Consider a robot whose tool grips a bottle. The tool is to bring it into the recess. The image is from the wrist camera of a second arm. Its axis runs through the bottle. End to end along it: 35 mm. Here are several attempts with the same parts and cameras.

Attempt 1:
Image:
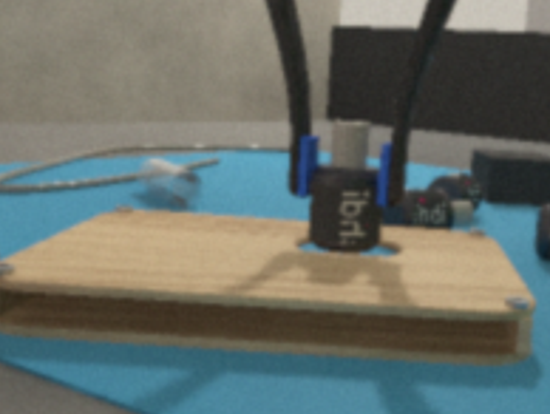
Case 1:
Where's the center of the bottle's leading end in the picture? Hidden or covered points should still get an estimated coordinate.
(343, 247)
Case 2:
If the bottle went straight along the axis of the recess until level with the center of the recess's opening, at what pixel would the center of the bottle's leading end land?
(343, 247)

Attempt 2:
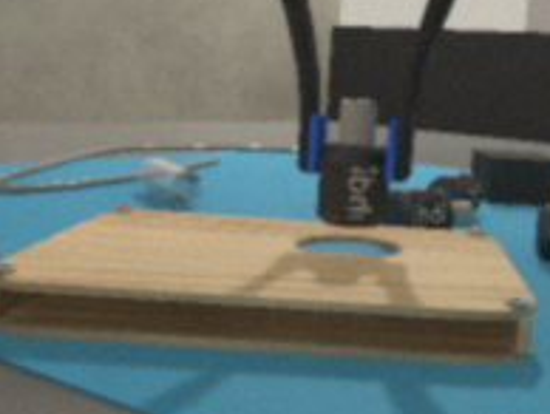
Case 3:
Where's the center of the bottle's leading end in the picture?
(351, 223)
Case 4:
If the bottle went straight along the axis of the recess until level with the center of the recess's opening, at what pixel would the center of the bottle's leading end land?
(350, 244)

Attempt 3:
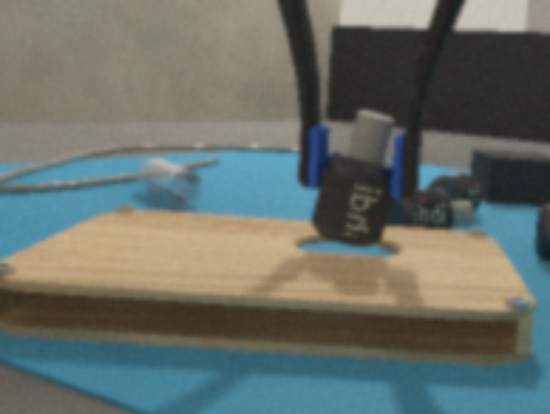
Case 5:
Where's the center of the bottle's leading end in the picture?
(344, 236)
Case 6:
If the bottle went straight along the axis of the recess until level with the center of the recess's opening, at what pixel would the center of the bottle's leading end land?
(343, 249)

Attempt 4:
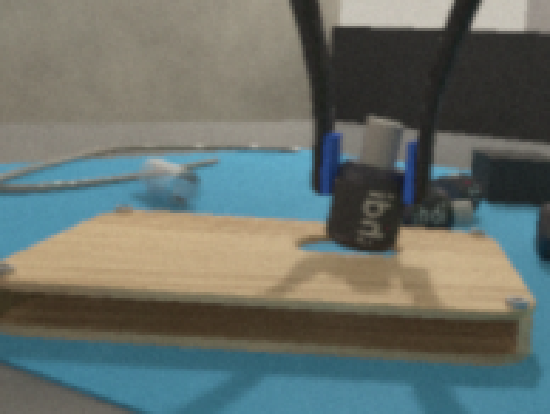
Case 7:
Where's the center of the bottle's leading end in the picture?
(358, 244)
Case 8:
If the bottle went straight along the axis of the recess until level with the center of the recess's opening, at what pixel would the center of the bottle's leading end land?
(358, 250)
